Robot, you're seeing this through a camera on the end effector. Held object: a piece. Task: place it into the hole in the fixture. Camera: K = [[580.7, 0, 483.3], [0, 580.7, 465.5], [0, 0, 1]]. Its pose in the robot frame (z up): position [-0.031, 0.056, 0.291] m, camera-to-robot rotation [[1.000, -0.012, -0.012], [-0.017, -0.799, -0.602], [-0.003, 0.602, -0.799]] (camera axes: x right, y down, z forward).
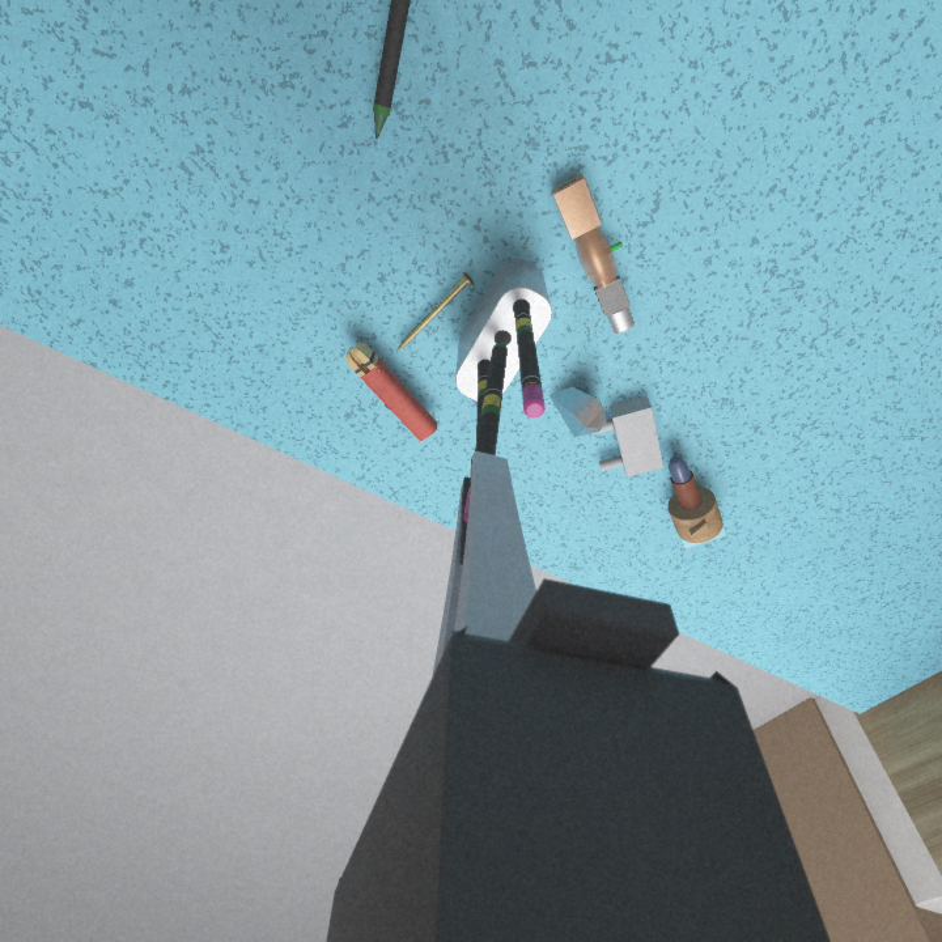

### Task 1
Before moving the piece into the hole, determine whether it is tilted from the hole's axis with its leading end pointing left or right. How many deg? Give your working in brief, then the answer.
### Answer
Leading end at (501, 340)
50 mm back along its center line: (493, 394)
If it were straight, that would be at (504, 395)
The difference has a component of 10.5 px left
At about 2.52 px/mm, that's 10.5 / 2.52 = 4.2 mm
Its back end leans asin(4.2 / 50) = 5° that way, so its leading end points right
Answer: right, 5°

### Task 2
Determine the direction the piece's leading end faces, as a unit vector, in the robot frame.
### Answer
[0.08, 0.00, -1.00]

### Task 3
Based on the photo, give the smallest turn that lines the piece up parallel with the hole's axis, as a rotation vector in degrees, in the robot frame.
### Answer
[0, 5, 0]

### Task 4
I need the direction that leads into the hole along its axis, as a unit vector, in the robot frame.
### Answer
[0.00, 0.00, -1.00]

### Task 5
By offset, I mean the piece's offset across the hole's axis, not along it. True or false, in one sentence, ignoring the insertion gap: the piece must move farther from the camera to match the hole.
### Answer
False, it must not move farther from the camera.

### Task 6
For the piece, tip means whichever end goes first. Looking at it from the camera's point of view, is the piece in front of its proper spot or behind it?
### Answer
behind

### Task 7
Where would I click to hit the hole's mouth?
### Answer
(502, 338)

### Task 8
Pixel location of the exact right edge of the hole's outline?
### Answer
(511, 337)

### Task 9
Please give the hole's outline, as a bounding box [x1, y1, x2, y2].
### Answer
[494, 330, 511, 346]

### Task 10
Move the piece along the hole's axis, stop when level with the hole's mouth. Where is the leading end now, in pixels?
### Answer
(501, 340)

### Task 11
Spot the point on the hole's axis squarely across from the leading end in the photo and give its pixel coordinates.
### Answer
(502, 338)
